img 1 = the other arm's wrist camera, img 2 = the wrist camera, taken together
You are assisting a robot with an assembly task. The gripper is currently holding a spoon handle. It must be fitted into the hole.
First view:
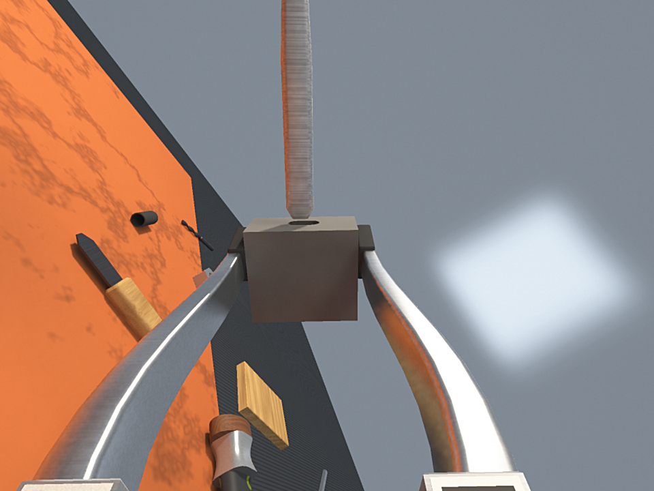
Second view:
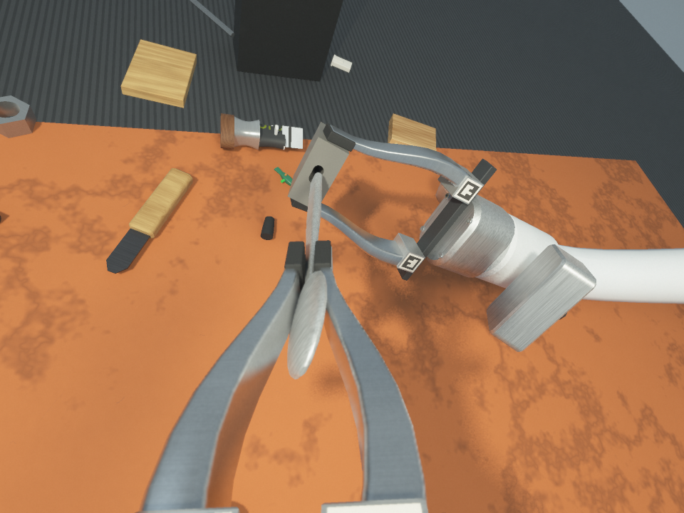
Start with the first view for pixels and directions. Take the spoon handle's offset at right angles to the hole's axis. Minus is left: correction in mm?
1 mm

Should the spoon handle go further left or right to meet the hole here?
right
